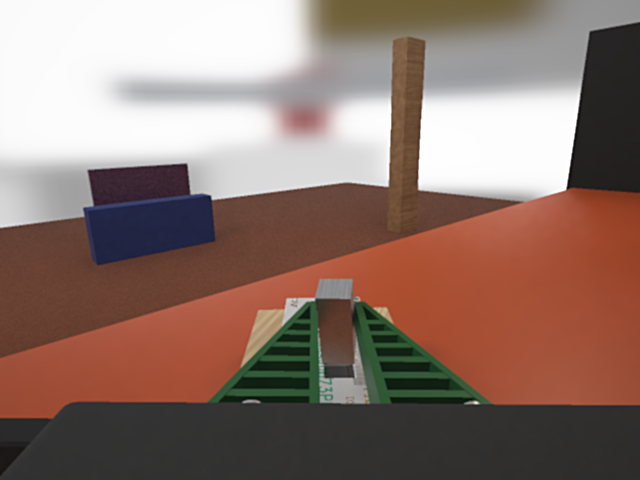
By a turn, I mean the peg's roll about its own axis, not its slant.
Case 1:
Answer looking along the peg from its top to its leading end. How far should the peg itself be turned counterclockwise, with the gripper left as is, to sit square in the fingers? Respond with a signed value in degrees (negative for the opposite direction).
9
